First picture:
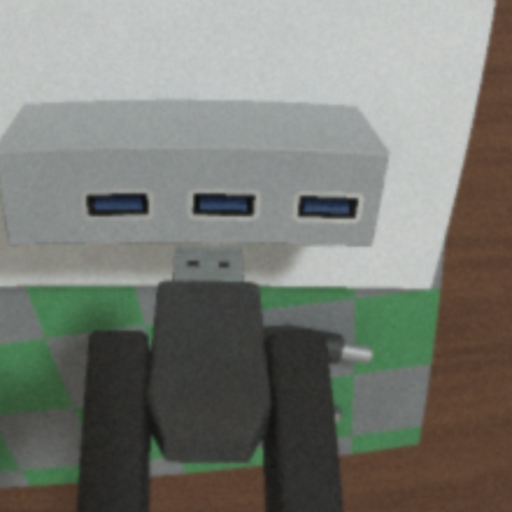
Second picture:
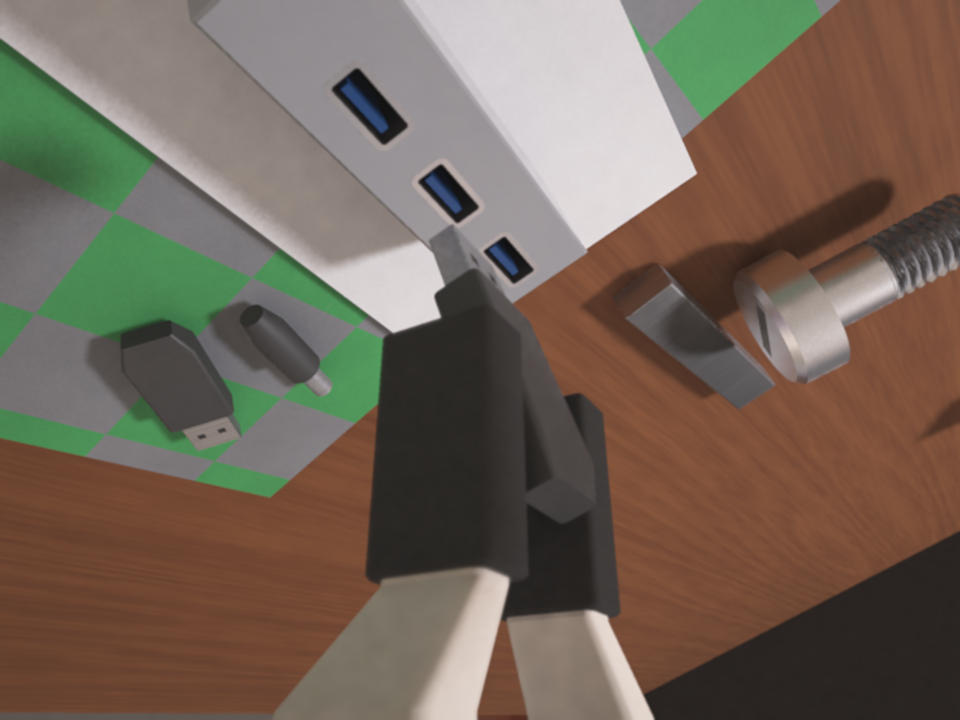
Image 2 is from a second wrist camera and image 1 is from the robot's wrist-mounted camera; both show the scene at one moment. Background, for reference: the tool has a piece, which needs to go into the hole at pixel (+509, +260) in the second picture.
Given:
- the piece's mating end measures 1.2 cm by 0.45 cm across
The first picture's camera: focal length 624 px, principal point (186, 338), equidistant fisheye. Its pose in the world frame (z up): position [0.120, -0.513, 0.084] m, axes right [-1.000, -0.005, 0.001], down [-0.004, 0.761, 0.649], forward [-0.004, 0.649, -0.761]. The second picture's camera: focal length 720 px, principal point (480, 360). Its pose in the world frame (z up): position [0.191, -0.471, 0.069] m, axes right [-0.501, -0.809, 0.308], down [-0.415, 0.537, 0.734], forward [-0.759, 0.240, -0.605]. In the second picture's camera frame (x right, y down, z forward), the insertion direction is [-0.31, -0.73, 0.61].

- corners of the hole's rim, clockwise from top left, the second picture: (482, 251), (504, 235), (534, 270), (513, 284)

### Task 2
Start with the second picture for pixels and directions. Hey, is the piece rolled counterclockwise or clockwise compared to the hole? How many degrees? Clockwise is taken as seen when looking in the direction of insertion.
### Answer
0°
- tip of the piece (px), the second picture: (461, 253)
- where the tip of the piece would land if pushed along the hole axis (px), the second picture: (431, 186)
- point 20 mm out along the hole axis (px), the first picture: (348, 260)

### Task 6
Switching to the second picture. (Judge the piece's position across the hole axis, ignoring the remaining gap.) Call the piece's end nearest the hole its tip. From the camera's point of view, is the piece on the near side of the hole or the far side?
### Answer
The near side.

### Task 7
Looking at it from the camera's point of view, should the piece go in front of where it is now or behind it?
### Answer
behind
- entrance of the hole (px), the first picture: (328, 207)

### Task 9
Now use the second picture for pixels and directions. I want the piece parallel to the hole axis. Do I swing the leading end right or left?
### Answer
left
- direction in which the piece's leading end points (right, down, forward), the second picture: [-0.27, -0.74, 0.62]
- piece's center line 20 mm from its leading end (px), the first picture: (208, 329)

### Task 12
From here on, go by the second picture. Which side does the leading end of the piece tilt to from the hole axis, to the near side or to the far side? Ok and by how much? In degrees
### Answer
1° to the far side
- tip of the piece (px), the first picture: (208, 256)
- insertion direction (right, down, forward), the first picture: [0.00, -0.65, 0.76]
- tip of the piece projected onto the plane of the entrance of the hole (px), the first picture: (205, 210)
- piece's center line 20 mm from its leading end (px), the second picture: (499, 349)
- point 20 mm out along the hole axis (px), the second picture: (547, 335)

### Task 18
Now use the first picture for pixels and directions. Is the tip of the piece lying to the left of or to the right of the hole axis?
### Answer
left
